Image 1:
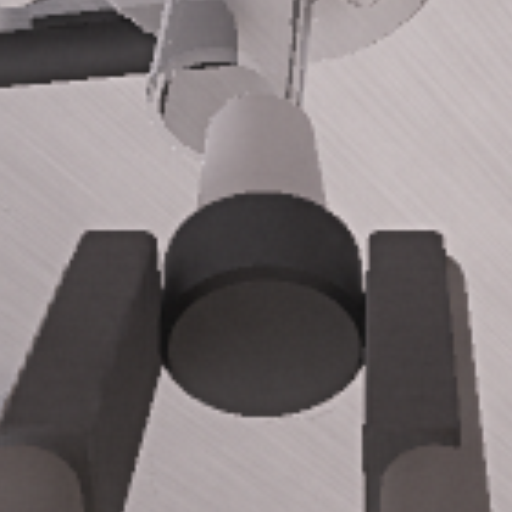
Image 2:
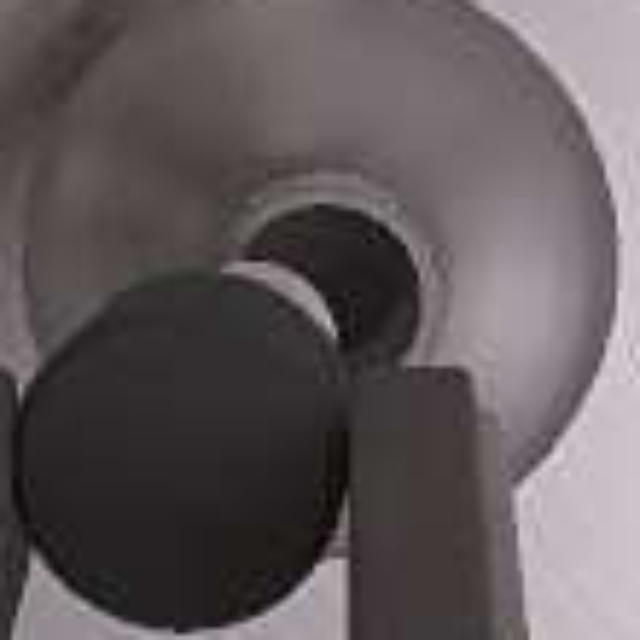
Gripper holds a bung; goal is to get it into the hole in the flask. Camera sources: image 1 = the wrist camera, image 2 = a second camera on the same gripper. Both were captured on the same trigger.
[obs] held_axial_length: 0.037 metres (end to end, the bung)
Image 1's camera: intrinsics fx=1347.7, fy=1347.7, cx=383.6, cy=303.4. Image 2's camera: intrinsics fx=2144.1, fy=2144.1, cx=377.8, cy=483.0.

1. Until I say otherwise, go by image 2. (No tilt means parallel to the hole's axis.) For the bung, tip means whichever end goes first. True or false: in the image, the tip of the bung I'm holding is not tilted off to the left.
True
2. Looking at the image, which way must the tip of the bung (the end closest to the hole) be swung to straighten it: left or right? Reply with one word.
left
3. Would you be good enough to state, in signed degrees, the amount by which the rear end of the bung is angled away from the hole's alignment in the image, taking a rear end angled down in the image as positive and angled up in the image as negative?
+7°
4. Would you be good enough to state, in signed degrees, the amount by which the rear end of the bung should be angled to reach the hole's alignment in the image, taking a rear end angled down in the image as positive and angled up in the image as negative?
-7°
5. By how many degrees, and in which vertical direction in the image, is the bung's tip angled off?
7° up
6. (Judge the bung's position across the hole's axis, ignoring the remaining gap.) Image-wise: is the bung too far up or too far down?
Too far down
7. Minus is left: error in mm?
-5.5 mm
